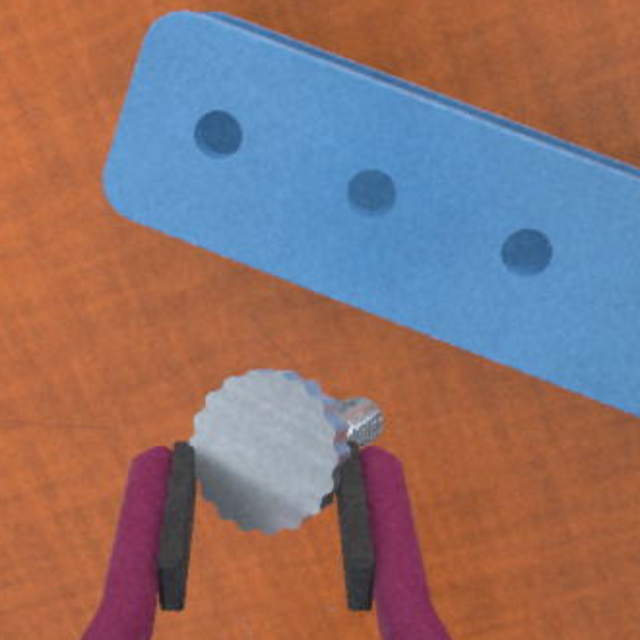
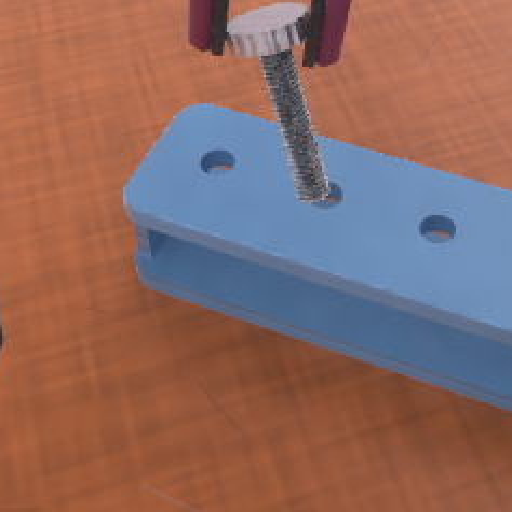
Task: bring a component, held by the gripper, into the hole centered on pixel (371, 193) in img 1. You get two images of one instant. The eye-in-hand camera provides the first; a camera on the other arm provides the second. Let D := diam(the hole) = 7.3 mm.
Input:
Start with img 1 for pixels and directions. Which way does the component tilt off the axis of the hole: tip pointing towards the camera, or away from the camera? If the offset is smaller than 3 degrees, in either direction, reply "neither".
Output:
away

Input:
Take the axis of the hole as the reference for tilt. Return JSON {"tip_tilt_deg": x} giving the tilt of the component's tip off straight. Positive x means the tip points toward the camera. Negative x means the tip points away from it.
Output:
{"tip_tilt_deg": -20.2}

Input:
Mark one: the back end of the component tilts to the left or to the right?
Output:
left

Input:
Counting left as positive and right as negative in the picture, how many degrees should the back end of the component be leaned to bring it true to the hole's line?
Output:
-15.0°

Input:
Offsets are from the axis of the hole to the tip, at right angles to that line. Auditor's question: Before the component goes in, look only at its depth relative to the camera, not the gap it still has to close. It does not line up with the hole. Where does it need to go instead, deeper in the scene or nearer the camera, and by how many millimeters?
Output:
Nearer the camera, 24 mm

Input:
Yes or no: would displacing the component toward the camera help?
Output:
Yes
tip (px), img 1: [360, 420]
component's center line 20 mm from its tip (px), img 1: [310, 436]
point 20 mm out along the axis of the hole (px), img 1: [368, 225]
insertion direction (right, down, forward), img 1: [0.14, -0.25, 0.96]
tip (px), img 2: [314, 195]
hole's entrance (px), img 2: [324, 194]
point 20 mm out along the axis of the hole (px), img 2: [323, 125]
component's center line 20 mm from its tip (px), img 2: [286, 92]
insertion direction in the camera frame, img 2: [-0.02, 0.78, 0.63]
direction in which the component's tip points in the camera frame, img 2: [0.22, 0.93, 0.31]
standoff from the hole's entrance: 27 mm
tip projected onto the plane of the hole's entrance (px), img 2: [317, 289]
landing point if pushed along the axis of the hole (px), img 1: [366, 342]

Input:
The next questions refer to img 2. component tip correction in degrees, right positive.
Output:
-12.5

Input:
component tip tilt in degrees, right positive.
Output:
12.5

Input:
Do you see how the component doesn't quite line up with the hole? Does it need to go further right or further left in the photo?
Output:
It needs to go further right.

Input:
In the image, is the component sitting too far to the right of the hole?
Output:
No
